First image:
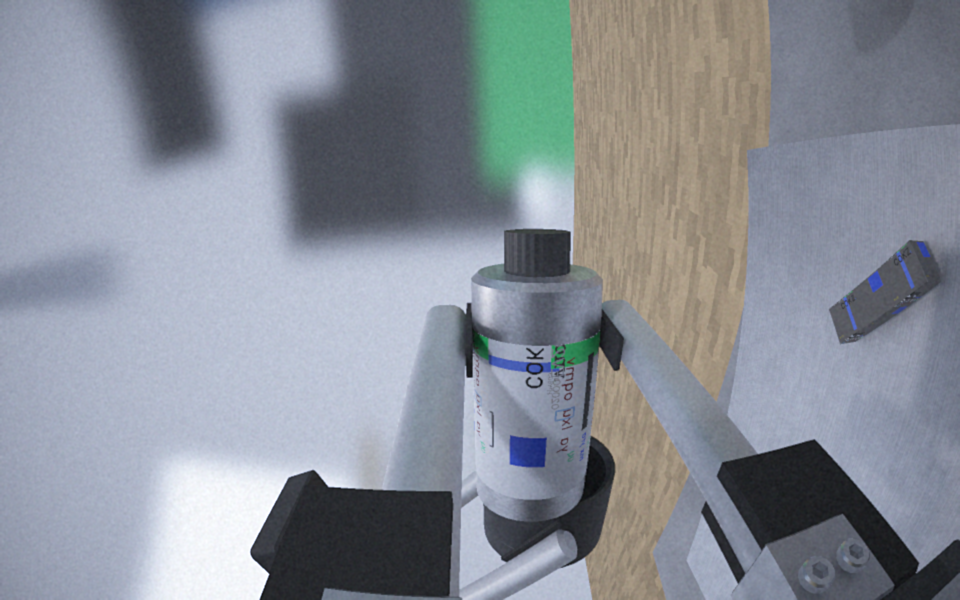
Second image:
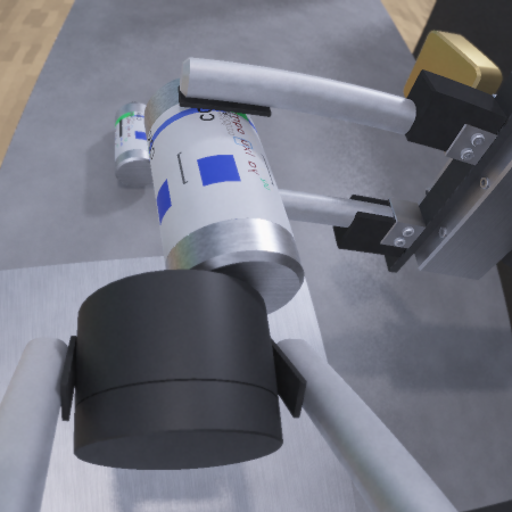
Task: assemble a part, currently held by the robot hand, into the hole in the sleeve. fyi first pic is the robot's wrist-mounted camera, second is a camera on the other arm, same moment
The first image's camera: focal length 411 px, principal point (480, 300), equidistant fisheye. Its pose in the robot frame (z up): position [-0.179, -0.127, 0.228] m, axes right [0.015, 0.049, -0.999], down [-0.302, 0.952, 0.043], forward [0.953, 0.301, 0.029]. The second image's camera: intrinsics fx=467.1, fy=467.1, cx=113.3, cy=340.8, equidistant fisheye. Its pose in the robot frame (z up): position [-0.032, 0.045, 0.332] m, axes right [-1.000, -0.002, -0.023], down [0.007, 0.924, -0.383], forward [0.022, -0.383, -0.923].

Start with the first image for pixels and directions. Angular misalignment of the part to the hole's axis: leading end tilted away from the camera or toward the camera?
Toward

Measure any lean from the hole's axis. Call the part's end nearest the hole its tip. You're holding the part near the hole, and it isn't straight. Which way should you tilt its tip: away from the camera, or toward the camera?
away

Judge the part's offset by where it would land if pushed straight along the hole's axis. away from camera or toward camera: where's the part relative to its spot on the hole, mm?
toward camera, 19.9 mm
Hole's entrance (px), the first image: (549, 462)
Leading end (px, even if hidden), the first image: (529, 489)
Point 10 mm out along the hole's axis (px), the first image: (550, 443)
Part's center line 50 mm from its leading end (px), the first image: (535, 369)
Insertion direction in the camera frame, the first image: [0.02, 0.95, 0.30]
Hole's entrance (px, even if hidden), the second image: (172, 320)
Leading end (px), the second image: (239, 296)
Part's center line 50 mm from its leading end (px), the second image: (209, 170)
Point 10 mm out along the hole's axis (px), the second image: (170, 291)
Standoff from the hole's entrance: 2.8 mm
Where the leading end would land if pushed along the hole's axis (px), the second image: (240, 304)
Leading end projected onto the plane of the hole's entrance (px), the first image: (529, 494)

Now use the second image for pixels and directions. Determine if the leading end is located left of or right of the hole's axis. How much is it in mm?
Right, 20.2 mm

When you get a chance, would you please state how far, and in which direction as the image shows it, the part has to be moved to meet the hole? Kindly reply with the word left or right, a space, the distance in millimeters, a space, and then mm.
left 20.2 mm
